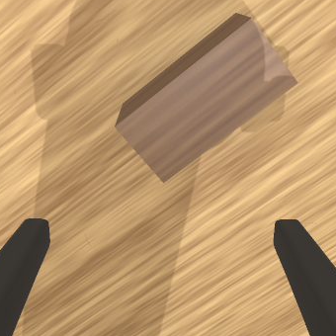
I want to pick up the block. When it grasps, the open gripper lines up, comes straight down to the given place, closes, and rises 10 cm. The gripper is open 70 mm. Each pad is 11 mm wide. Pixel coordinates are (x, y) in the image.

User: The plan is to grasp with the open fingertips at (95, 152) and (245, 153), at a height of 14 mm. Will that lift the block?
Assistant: No.
